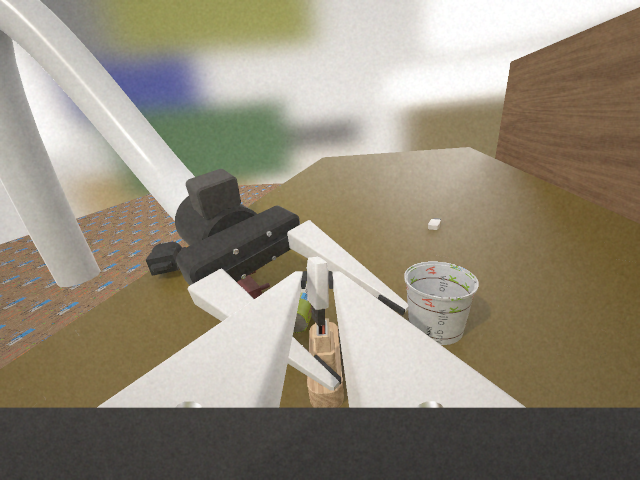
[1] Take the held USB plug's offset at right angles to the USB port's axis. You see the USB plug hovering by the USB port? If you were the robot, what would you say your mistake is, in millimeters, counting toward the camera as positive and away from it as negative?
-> +3 mm
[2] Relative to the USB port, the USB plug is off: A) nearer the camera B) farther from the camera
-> A
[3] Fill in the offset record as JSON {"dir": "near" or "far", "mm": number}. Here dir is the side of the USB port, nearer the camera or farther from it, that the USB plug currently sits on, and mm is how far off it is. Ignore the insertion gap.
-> {"dir": "near", "mm": 3}
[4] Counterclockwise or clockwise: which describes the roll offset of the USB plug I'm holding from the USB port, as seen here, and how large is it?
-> Counterclockwise, 22°.
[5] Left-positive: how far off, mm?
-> 2 mm
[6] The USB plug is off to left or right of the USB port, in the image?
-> Left
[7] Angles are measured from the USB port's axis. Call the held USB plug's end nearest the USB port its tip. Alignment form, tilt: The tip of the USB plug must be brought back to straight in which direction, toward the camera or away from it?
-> The tip must be brought back 11° away from the camera.
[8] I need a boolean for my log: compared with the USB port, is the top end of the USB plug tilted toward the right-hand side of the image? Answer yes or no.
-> yes
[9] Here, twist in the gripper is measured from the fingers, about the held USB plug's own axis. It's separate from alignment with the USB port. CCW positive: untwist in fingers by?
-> -21°
